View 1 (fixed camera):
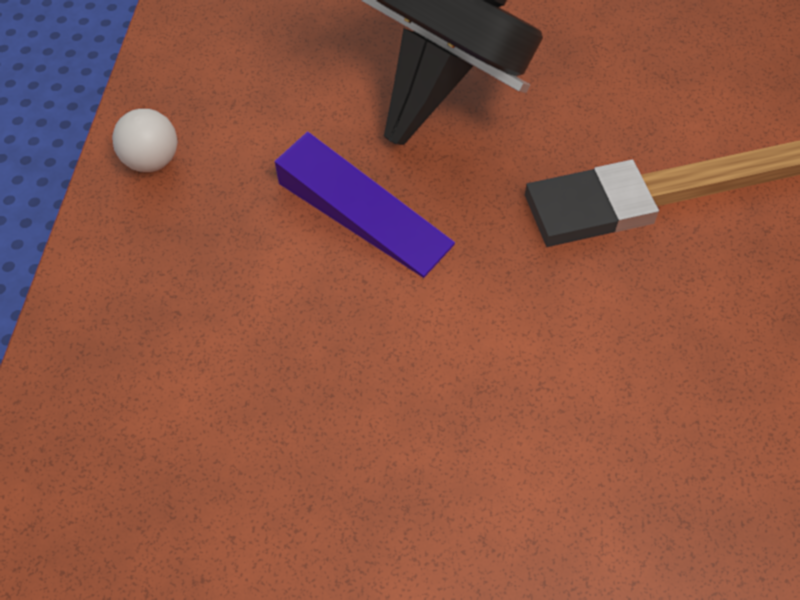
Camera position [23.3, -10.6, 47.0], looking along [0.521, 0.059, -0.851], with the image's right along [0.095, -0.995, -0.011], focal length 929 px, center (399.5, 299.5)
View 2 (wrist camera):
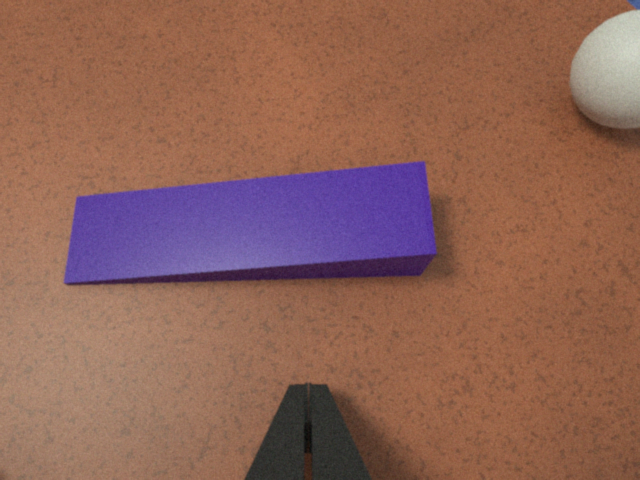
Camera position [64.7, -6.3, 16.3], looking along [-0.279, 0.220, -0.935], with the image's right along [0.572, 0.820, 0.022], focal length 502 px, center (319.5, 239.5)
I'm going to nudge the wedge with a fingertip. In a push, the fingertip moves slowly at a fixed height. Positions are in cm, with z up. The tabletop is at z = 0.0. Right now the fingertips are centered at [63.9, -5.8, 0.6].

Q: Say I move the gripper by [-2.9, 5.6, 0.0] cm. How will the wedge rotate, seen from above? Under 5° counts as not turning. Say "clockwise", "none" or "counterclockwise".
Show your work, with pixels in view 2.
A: The push goes from [308, 397] to [396, 225].
In view 2, it goes mostly up.
The center of mass is at [289, 227].
The push's line passes right of the center of mass.
Pushing up, right of the center of mass, turns it counterclockwise.
Answer: counterclockwise
